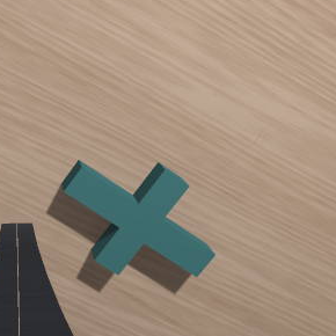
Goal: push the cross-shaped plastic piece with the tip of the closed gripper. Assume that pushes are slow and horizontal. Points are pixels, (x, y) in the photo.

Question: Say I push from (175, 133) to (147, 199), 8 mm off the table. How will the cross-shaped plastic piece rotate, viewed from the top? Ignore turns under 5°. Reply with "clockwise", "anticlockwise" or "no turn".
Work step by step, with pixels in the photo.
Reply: In the photo, it goes mostly down.
The center of mass is at (138, 218).
The push's line passes through the center of mass.
Pushing down, through the center of mass, slides it with almost no turn.
Answer: no turn
